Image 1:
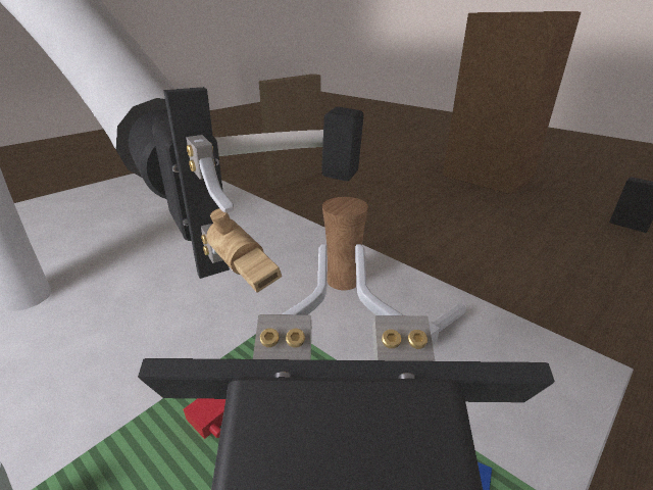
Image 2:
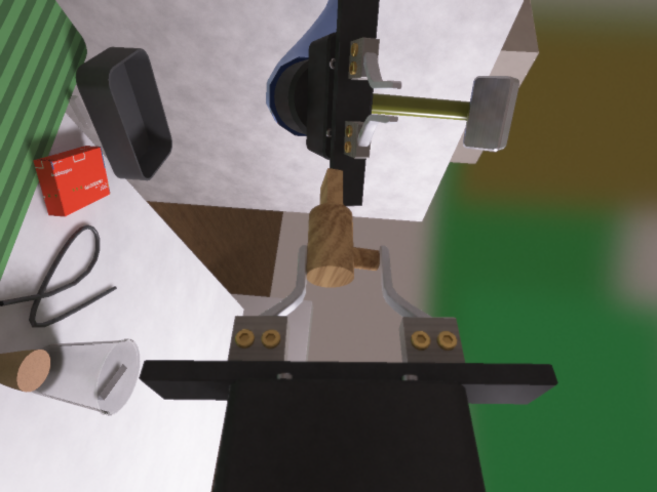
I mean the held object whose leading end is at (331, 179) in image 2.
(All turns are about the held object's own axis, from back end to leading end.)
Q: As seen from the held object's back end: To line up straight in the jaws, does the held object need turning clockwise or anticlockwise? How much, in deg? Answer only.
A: 14 degrees anticlockwise

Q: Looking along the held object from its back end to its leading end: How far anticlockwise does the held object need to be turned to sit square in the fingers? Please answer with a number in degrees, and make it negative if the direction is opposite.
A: 14
